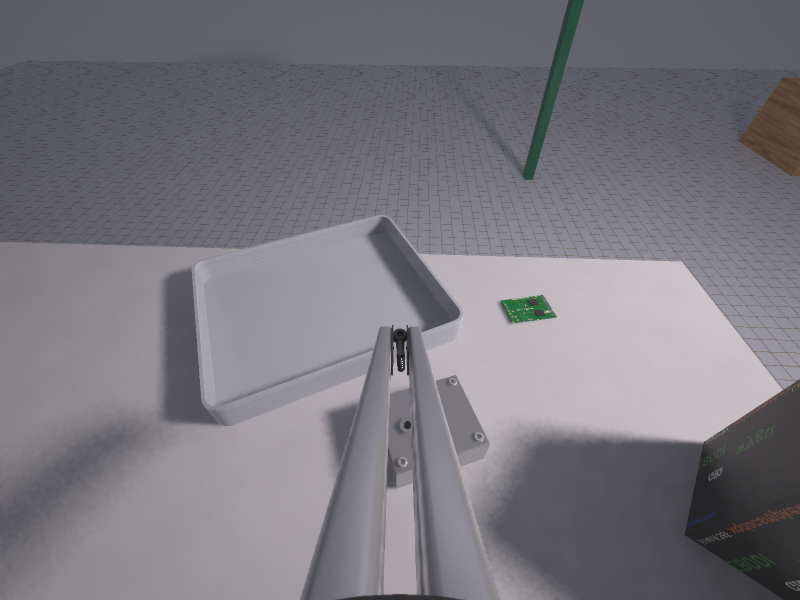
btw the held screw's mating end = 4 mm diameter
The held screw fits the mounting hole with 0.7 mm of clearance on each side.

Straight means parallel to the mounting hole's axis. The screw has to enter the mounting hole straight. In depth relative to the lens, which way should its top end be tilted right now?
Away from the lens
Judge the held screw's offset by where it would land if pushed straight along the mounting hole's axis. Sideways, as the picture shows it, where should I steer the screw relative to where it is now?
Further right
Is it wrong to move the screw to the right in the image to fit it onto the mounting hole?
No
